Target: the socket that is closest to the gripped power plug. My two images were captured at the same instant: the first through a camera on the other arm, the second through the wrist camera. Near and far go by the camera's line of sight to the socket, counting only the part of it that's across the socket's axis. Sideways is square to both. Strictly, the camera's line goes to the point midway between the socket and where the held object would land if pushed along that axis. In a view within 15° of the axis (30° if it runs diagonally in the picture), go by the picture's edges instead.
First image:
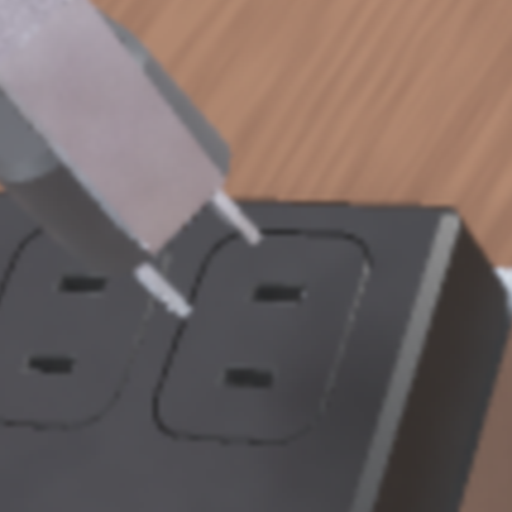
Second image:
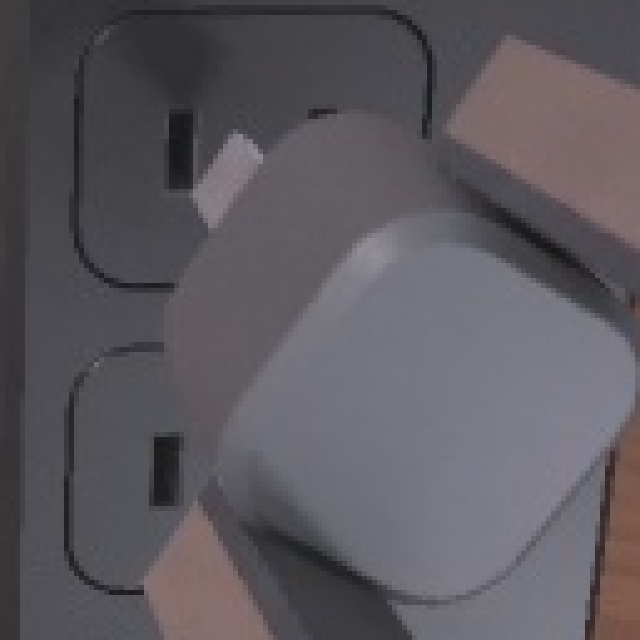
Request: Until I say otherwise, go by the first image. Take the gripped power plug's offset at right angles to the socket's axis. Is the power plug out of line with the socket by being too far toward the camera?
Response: No
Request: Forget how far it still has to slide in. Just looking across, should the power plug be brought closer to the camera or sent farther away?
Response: closer
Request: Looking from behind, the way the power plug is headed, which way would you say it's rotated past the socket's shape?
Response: Clockwise.
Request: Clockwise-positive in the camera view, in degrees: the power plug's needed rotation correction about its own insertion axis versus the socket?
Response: -30.7°
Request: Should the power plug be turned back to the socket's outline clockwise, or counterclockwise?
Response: counterclockwise
